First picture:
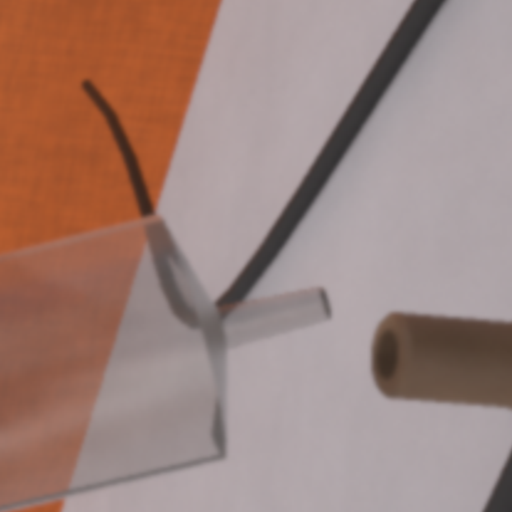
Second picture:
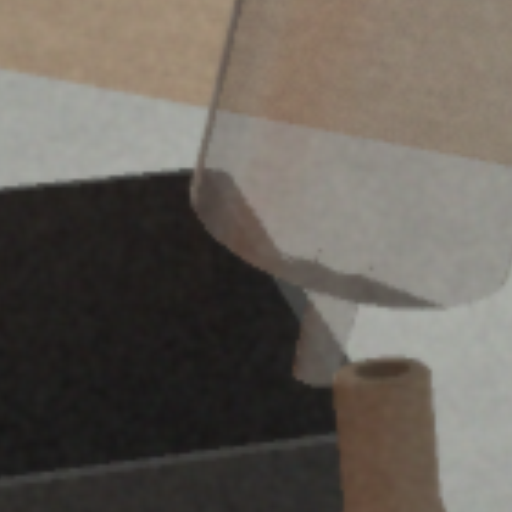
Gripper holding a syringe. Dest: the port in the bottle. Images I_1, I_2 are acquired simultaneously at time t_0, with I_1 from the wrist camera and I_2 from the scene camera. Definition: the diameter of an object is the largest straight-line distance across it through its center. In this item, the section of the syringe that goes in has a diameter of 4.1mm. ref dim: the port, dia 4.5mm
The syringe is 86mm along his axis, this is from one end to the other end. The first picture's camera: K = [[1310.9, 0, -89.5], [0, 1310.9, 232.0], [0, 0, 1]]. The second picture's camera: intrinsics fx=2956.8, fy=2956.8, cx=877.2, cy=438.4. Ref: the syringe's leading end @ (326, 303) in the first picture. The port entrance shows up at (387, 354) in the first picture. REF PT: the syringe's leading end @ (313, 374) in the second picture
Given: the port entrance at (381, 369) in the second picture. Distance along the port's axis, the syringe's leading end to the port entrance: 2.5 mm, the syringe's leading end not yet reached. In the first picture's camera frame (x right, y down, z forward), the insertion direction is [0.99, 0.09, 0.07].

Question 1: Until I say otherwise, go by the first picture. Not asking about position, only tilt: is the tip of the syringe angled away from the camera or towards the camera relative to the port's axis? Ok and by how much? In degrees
towards, 10.9 deg

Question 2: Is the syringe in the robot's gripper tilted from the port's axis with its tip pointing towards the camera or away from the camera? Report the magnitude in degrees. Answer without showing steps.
towards, 10.9 deg

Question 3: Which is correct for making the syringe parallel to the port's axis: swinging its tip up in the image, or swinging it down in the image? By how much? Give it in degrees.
down, 18.9 deg

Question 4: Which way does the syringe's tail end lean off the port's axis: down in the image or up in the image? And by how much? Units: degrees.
down, 18.9 deg

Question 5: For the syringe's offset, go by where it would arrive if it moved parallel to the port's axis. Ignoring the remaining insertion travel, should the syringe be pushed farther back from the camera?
No.
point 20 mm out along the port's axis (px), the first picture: (164, 336)
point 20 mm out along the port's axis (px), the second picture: (360, 120)
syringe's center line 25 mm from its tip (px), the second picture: (392, 79)
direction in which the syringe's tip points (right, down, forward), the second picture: [-0.31, 0.84, 0.45]
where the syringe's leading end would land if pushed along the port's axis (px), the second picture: (316, 405)
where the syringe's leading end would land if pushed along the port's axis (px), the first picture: (351, 305)

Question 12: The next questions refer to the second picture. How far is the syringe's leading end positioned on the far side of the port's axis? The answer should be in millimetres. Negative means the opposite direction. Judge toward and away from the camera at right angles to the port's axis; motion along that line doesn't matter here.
-7.8

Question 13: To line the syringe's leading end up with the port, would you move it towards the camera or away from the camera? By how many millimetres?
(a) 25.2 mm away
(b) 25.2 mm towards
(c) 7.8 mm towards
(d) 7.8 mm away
d
